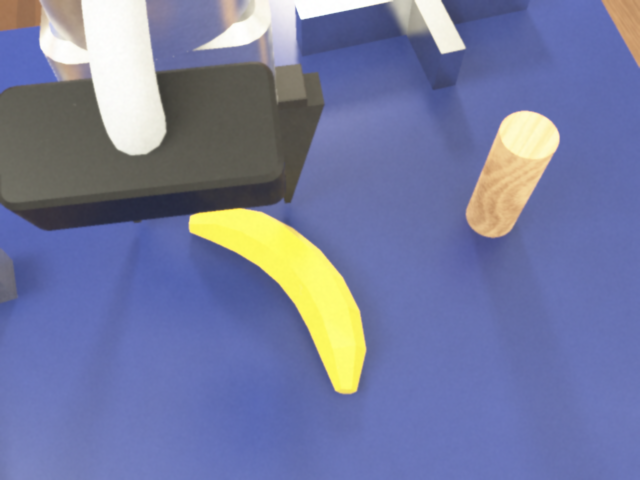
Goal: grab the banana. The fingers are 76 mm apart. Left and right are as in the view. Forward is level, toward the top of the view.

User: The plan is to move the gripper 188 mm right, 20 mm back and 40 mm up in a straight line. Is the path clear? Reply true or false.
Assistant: false
